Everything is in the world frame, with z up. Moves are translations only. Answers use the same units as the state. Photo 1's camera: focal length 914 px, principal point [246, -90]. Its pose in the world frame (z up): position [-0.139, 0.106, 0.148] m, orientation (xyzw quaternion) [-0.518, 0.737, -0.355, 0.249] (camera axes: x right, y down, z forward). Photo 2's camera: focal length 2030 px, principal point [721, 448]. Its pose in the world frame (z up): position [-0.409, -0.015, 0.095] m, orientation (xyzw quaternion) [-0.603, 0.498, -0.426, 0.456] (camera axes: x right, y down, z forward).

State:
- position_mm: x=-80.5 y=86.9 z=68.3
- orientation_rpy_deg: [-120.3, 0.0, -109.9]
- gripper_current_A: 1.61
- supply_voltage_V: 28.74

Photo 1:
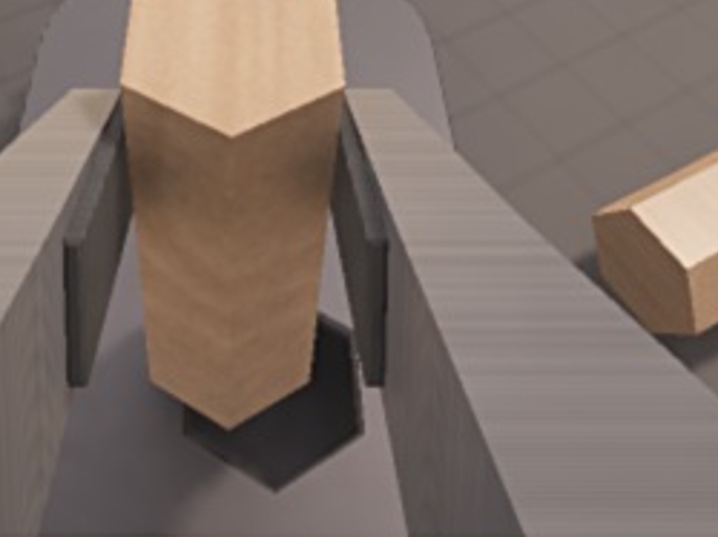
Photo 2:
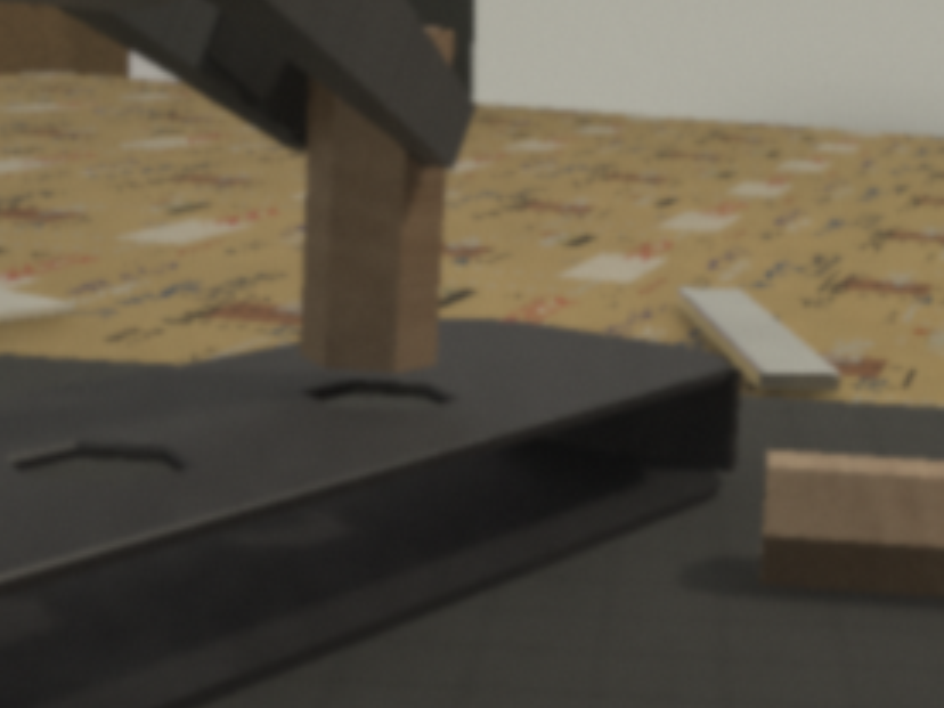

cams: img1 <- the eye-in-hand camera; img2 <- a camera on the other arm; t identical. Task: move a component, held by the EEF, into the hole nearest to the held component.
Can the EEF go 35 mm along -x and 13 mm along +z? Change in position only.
x=-35.0 y=0.0 z=13.0
